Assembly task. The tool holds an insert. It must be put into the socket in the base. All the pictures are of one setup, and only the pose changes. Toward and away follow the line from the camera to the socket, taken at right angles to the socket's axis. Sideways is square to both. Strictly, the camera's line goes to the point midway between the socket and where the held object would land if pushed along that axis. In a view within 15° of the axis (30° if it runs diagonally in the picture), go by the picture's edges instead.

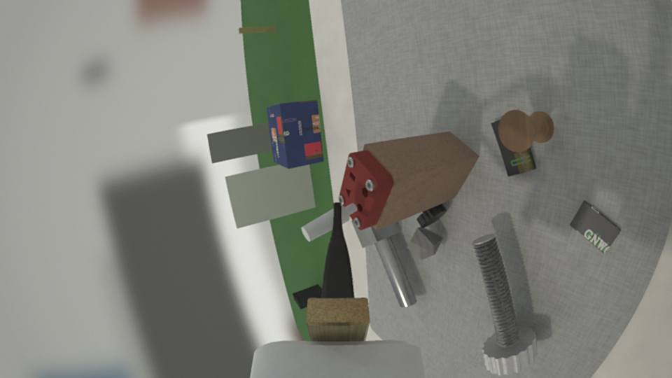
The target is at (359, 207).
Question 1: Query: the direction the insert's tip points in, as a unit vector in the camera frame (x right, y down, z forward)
[0.81, -0.42, 0.41]

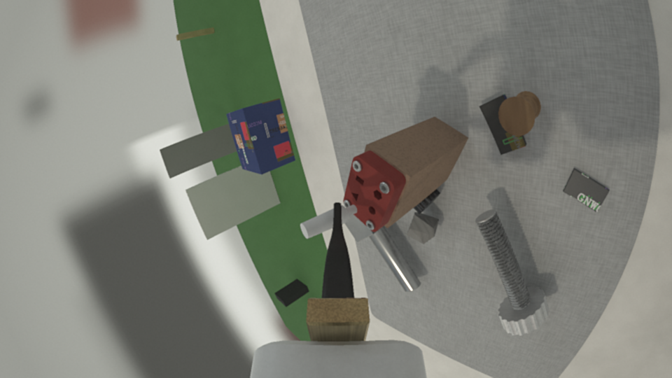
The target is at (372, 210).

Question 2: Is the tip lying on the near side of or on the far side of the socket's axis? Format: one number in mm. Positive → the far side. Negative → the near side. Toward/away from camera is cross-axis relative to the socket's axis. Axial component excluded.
7

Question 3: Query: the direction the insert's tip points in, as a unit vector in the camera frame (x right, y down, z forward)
[0.84, -0.33, 0.44]

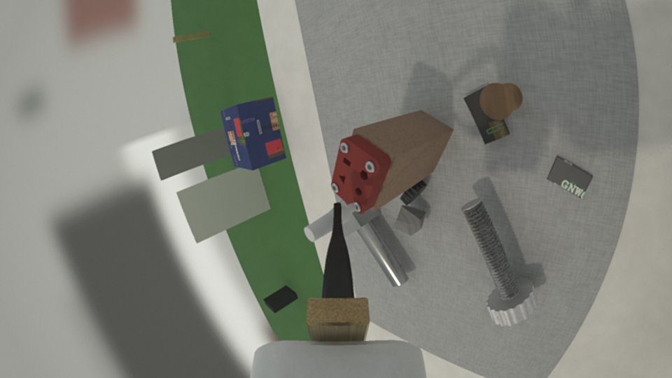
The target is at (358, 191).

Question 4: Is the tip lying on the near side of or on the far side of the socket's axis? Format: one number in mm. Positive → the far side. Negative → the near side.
4

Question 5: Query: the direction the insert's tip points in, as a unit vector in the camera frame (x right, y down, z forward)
[0.72, -0.40, 0.56]

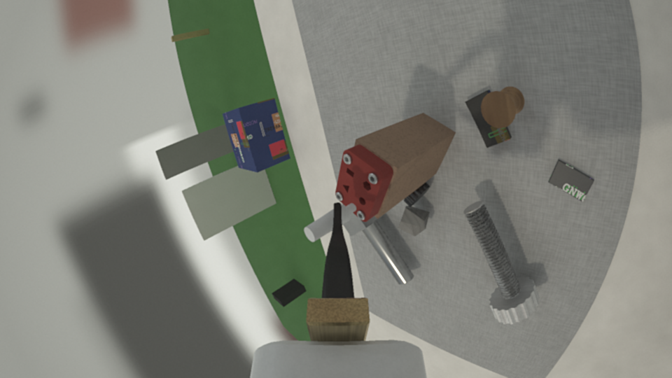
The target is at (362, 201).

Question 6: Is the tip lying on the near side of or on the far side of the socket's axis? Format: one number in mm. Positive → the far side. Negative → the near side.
0

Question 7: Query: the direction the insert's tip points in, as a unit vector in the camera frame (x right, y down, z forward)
[0.72, -0.40, 0.56]

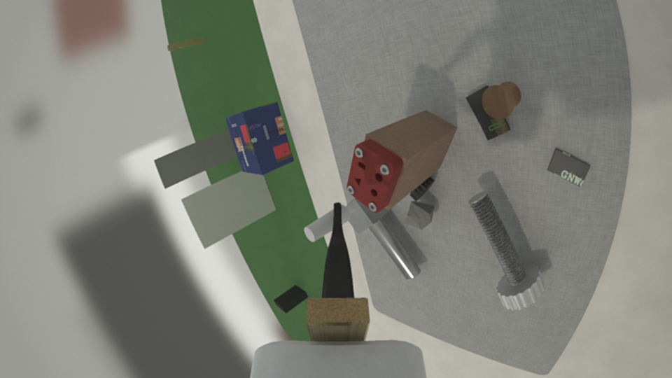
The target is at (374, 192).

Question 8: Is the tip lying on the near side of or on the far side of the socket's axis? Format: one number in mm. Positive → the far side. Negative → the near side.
0

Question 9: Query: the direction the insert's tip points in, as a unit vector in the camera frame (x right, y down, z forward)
[0.72, -0.40, 0.56]

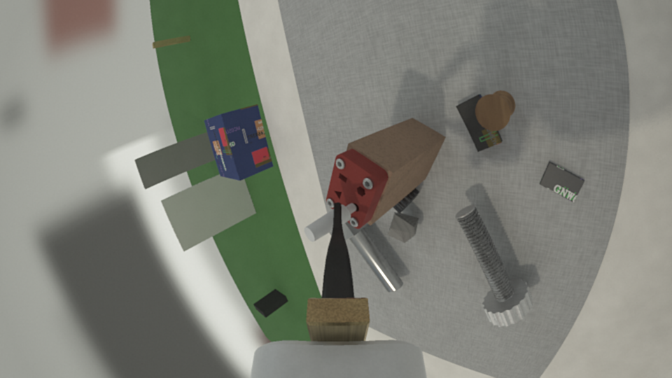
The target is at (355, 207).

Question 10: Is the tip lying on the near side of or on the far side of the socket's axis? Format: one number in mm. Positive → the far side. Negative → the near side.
1

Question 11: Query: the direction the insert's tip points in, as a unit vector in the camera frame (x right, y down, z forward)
[0.72, -0.40, 0.56]

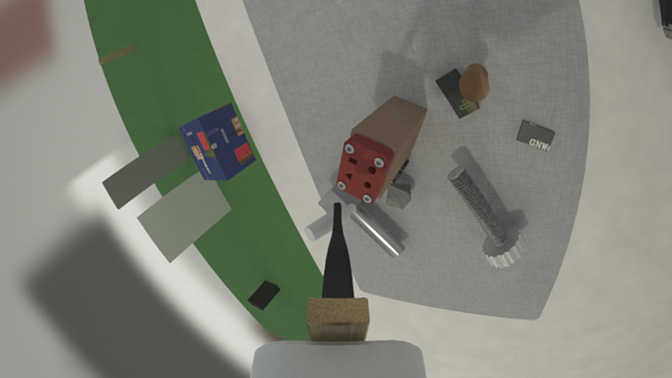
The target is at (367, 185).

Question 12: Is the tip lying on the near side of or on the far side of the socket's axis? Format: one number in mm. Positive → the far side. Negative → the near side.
-1

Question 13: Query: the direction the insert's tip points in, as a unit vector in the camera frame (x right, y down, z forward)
[0.72, -0.40, 0.56]

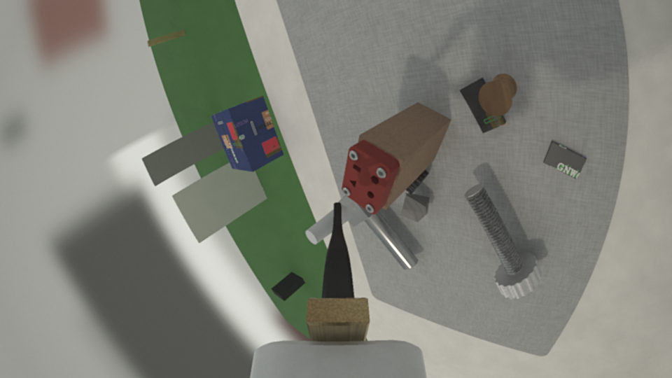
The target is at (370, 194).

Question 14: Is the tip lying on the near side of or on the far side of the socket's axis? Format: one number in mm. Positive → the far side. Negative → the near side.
0

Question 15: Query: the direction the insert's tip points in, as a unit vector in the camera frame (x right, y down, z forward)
[0.69, -0.47, 0.55]
